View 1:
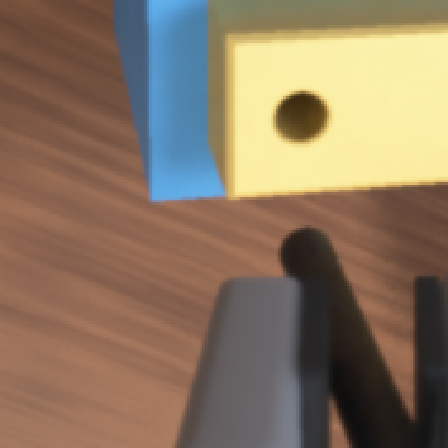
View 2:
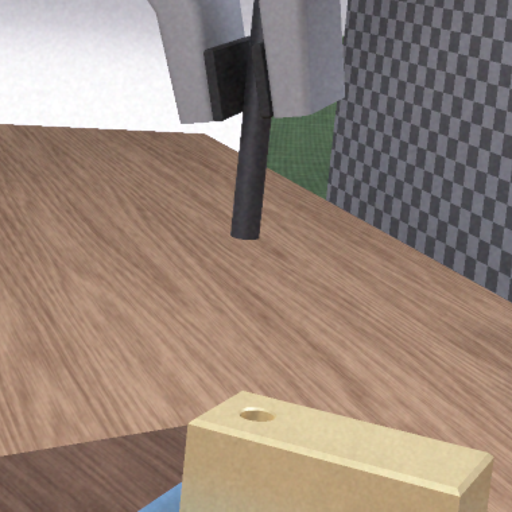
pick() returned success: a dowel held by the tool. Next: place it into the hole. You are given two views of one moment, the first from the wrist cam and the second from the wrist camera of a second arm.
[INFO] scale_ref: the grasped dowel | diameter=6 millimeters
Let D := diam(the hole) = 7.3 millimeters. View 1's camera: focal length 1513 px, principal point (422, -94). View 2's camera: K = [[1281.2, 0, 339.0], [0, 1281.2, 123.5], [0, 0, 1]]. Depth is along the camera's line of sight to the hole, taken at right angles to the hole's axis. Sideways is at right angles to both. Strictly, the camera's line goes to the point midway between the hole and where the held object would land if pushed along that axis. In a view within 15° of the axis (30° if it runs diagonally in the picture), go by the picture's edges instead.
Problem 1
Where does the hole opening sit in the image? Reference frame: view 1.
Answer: (301, 117)
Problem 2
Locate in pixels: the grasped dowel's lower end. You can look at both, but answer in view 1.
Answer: (305, 251)
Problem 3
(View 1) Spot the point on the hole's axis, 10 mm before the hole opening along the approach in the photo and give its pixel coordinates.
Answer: (315, 144)
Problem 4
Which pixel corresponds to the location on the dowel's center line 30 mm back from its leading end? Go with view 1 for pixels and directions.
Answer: (363, 391)
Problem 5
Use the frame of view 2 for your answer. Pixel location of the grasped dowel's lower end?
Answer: (244, 236)
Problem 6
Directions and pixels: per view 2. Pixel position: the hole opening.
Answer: (257, 414)
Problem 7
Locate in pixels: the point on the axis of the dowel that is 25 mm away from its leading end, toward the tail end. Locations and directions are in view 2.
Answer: (256, 117)
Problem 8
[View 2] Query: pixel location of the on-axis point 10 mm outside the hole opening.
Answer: (262, 368)
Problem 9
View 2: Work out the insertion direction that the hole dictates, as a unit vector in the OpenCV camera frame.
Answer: [-0.11, 0.99, 0.13]
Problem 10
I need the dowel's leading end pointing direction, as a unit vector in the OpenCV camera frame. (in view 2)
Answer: [-0.11, 0.99, 0.13]
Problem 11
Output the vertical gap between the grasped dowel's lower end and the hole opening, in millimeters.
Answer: 37.5 mm
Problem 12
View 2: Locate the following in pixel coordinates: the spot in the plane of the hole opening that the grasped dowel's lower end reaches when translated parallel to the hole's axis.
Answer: (227, 409)
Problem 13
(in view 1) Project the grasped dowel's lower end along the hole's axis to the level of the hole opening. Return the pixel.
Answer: (255, 131)
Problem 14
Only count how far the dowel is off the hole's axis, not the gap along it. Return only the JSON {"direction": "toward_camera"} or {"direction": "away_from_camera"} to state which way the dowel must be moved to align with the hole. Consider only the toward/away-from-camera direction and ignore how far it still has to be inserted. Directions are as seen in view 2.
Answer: {"direction": "toward_camera"}
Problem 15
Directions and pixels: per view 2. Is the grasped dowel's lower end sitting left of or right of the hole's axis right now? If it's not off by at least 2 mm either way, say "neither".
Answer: Left
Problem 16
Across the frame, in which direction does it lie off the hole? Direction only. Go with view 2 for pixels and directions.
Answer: left
